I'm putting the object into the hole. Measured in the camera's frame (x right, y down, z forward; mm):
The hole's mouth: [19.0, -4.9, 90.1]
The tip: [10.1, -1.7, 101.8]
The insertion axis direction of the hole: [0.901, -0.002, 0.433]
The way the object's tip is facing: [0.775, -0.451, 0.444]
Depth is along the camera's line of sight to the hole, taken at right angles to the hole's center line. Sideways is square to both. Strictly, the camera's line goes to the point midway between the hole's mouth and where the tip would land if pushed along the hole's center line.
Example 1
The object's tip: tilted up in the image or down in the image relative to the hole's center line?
Up
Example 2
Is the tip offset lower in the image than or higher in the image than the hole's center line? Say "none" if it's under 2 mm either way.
Lower
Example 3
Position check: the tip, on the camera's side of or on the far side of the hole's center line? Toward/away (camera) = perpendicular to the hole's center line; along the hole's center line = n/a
Far side
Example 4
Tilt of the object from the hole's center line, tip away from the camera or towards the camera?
Away
